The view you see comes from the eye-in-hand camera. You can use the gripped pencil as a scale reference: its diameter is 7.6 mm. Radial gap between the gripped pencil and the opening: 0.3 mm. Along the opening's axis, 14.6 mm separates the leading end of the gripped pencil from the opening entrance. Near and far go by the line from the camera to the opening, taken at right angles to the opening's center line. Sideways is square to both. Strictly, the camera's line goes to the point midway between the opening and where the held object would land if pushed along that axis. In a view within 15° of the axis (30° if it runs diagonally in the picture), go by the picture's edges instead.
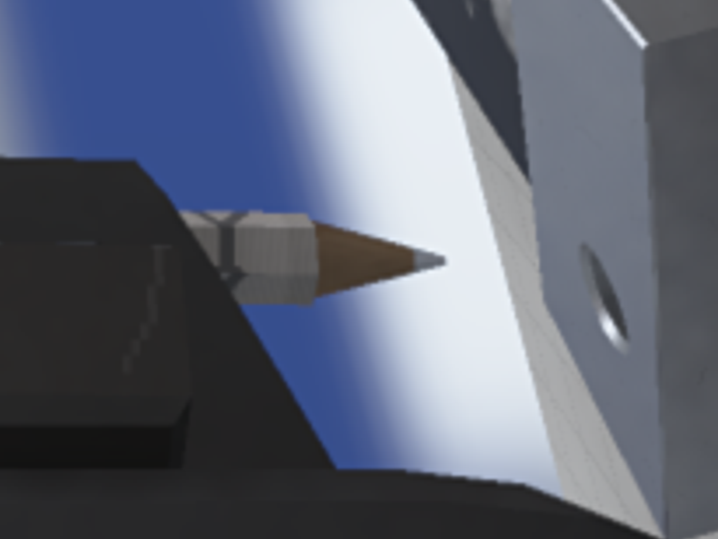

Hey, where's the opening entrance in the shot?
(603, 297)

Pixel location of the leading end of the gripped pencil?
(445, 260)

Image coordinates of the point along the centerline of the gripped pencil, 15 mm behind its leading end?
(284, 258)

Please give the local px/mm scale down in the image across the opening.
12.3

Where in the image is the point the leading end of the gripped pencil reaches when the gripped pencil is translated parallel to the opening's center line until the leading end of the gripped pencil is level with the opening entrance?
(597, 219)

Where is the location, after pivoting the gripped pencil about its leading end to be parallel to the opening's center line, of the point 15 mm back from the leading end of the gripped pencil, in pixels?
(287, 303)

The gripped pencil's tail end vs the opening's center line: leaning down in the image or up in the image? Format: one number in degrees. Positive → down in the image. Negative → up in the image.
-13

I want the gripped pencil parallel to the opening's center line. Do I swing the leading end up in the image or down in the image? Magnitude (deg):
Up, 13°

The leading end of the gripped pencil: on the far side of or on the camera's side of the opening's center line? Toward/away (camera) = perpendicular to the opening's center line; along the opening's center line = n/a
Camera's side

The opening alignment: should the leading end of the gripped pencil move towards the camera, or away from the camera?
Away

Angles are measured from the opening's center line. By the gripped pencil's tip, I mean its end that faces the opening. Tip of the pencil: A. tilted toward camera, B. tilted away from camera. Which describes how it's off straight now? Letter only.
B
